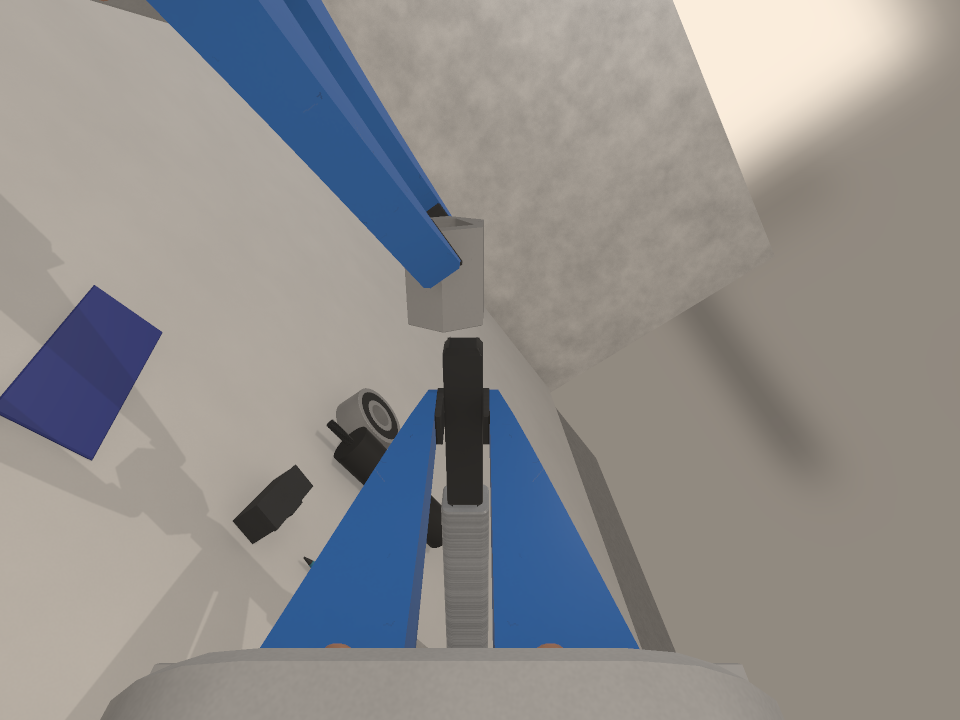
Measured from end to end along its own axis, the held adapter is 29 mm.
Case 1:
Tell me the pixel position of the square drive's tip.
(463, 342)

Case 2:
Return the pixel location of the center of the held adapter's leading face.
(447, 318)

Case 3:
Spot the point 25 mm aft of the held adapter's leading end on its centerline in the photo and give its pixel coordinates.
(445, 238)

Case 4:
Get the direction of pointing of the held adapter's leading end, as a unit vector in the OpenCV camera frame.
[0.00, 0.91, 0.41]

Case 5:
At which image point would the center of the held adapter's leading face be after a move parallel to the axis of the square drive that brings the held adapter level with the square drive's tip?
(448, 342)

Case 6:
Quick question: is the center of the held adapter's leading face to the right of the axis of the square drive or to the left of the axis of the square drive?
Left

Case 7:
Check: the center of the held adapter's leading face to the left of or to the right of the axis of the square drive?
Left

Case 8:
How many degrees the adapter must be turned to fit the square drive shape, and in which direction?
28° clockwise

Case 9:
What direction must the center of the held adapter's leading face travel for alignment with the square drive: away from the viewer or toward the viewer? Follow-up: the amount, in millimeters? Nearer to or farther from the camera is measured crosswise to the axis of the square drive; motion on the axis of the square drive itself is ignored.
Toward, 0.5 mm
